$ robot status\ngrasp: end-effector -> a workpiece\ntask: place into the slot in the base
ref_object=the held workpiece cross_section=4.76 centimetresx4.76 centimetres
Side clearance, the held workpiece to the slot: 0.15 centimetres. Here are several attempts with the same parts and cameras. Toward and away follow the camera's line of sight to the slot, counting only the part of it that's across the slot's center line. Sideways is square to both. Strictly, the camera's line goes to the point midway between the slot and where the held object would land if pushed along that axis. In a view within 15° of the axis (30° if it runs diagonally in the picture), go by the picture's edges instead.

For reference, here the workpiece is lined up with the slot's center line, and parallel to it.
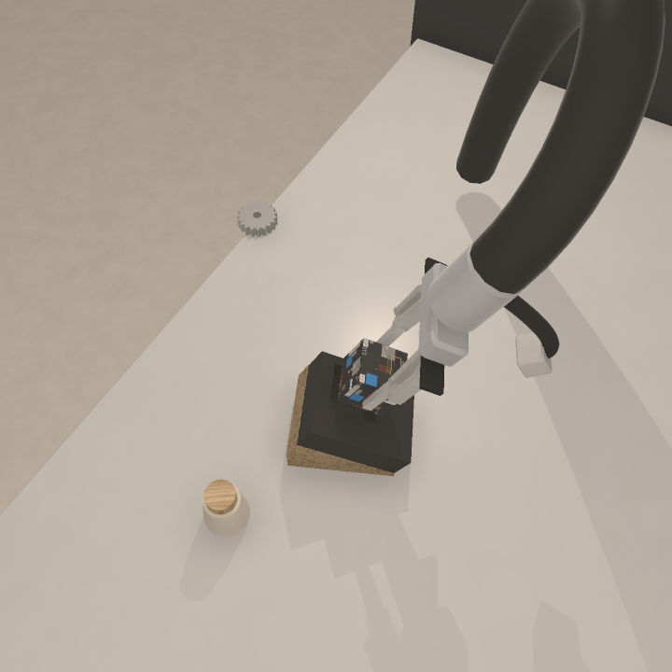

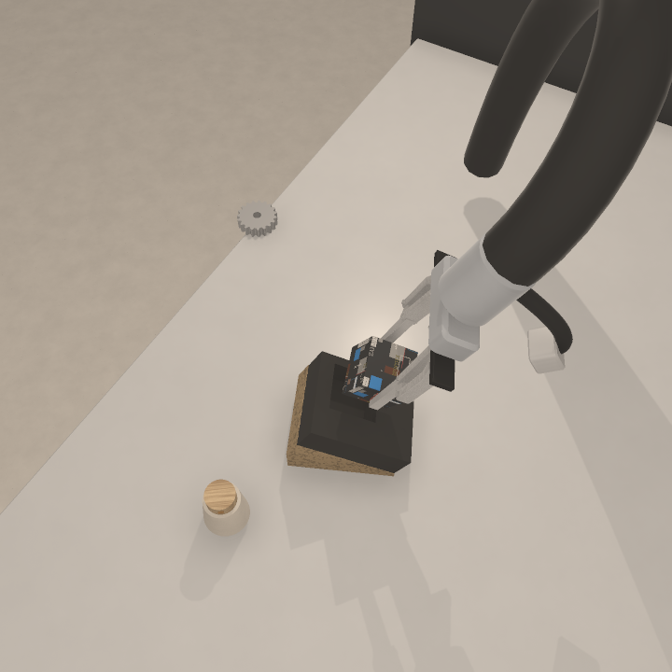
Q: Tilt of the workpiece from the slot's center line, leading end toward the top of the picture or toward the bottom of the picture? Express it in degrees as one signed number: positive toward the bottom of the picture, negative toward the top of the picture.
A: -8
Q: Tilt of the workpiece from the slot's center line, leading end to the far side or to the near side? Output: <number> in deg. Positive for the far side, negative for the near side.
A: 12
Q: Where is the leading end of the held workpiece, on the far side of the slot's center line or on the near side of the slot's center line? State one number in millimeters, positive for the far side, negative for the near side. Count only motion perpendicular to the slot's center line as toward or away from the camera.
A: 1.4
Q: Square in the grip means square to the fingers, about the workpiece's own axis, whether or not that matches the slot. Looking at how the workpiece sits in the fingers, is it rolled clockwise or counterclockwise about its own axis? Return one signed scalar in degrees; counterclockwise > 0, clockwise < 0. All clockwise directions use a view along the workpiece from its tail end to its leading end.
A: 0
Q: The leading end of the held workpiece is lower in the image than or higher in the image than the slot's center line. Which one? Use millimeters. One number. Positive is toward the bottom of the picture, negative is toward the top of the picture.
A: -2.0
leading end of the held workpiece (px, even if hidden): (368, 377)
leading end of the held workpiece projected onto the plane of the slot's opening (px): (354, 390)

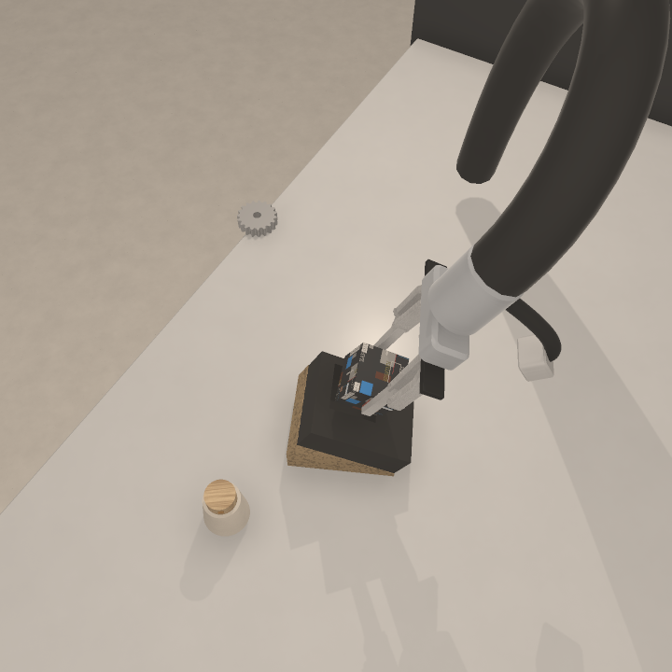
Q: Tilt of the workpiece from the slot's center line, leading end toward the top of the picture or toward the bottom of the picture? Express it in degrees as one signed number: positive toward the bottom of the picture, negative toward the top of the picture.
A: -4
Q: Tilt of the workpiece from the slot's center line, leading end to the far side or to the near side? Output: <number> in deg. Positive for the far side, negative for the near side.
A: 11
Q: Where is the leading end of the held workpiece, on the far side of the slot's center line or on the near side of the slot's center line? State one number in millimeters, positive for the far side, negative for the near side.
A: -3.1
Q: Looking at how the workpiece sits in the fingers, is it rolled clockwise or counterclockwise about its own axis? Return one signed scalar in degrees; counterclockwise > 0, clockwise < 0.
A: -2
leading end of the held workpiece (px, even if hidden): (361, 386)
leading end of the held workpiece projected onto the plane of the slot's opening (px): (352, 394)

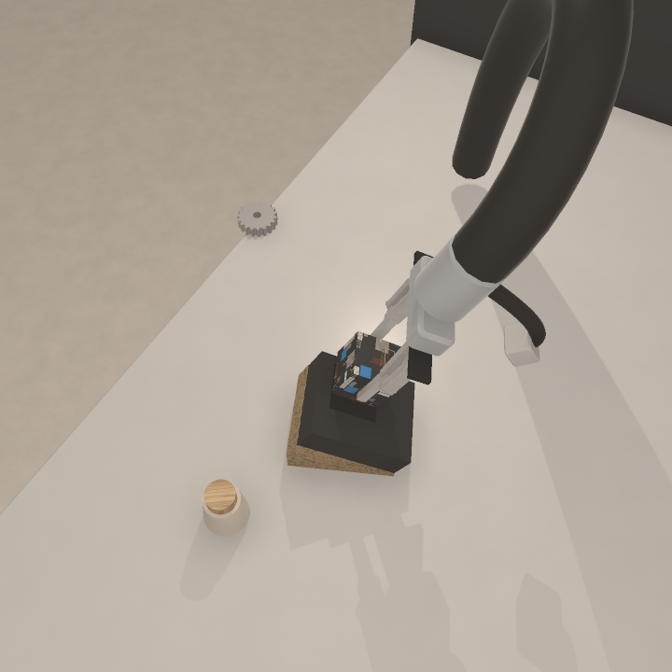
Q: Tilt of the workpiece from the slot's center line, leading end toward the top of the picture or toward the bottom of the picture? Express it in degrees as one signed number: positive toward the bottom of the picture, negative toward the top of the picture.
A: 0
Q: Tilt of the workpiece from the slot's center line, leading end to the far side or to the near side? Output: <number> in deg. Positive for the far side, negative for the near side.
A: 0
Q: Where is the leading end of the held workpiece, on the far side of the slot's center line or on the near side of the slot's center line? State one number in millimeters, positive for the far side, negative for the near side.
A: 9.3
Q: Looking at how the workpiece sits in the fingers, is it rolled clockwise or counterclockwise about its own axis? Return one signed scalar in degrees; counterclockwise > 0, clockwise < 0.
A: 0
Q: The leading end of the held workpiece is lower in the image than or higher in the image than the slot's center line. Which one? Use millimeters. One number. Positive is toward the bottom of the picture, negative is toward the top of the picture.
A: -9.0
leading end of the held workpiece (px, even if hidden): (356, 379)
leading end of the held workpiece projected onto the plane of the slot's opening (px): (354, 381)

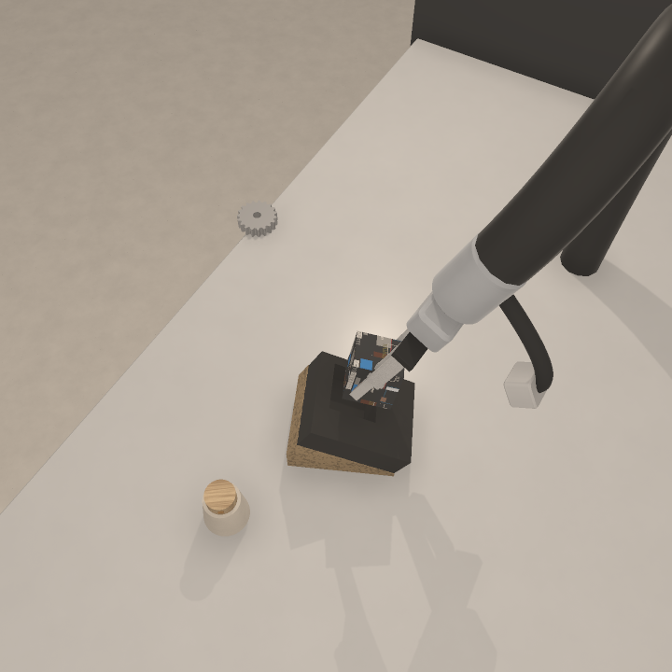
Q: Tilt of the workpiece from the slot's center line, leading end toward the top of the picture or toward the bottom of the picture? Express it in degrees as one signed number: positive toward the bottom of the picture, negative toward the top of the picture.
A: 19
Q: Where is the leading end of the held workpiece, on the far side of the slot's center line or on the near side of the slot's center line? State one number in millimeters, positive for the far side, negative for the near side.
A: 2.5
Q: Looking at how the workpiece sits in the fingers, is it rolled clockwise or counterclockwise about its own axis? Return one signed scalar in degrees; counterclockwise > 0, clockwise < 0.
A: 25
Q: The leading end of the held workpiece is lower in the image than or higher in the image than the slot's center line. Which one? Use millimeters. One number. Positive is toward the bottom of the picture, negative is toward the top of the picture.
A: 3.3
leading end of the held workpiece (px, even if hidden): (367, 386)
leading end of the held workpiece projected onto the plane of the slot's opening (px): (358, 394)

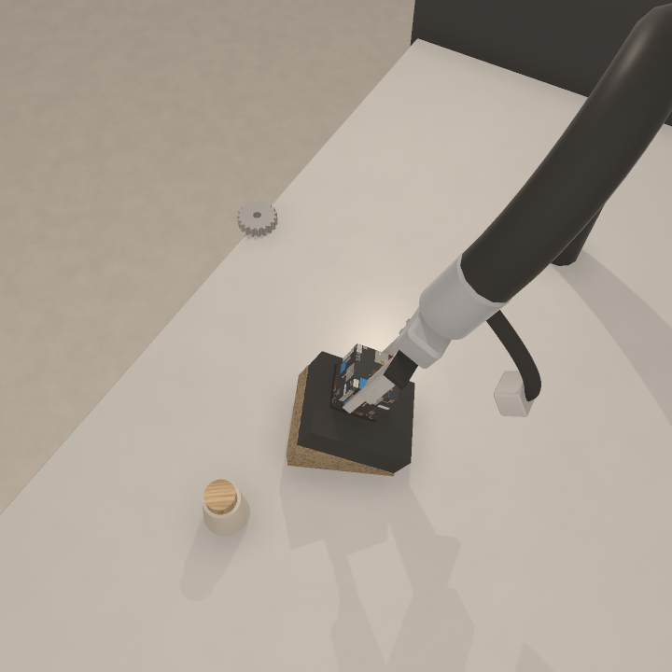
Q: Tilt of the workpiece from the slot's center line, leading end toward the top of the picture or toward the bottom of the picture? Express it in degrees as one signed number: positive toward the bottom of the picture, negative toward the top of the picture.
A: 0
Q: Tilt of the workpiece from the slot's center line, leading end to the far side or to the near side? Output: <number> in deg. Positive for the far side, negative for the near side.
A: -1
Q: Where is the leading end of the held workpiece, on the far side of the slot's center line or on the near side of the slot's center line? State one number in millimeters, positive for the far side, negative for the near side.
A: -0.1
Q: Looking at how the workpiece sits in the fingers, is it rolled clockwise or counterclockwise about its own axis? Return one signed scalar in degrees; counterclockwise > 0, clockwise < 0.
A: 24
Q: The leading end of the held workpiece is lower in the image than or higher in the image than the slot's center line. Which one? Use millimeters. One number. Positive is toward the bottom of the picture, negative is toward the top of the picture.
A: -0.1
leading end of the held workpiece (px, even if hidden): (355, 392)
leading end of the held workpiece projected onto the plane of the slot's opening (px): (354, 392)
